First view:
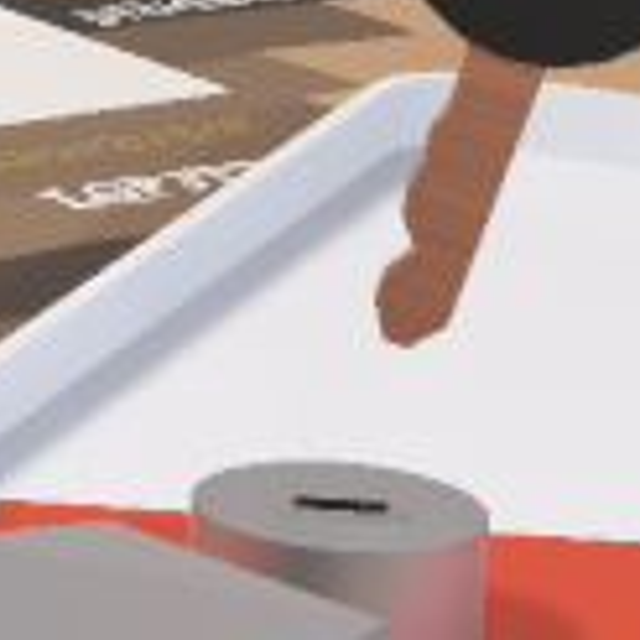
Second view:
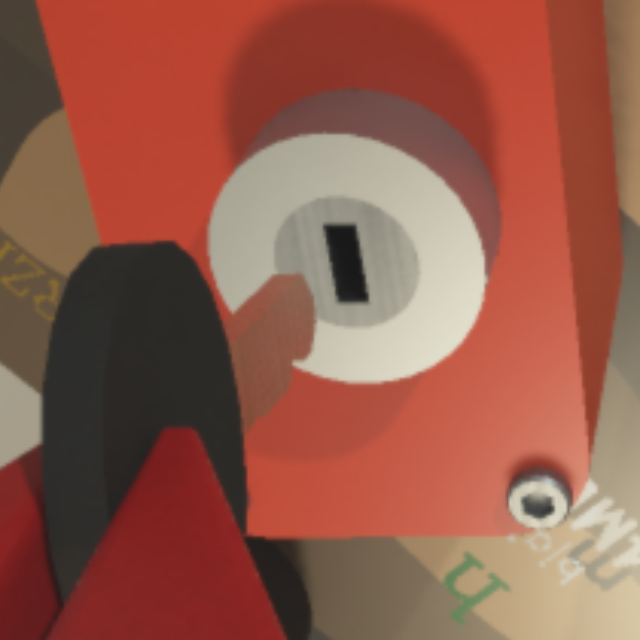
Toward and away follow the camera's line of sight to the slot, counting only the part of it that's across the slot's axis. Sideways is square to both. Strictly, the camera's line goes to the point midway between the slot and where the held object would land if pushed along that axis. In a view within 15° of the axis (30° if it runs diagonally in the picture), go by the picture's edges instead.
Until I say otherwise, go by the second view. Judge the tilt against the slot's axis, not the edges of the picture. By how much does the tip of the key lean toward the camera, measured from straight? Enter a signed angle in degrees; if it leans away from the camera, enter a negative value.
-15°
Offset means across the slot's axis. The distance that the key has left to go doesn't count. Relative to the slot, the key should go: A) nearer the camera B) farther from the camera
B
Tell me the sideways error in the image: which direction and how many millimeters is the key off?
Left, 1.8 mm
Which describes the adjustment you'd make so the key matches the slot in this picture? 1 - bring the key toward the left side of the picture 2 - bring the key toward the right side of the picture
2
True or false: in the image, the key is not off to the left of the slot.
False
